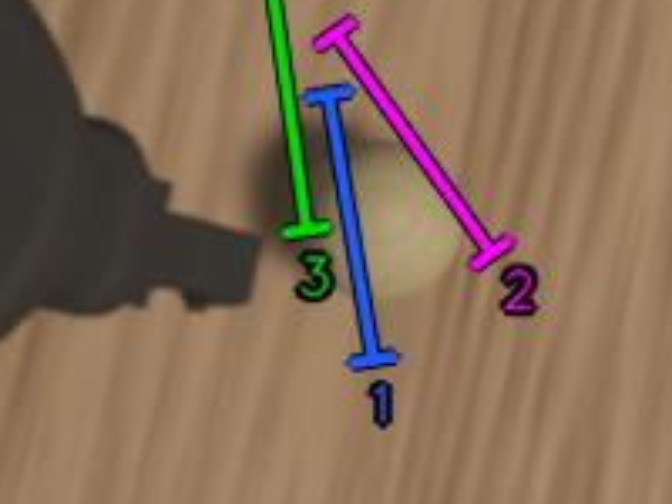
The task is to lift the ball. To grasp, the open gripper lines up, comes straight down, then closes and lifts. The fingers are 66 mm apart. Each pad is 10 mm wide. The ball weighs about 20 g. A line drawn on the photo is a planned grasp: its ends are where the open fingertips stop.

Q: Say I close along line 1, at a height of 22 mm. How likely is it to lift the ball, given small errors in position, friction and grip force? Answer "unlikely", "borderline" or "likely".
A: likely
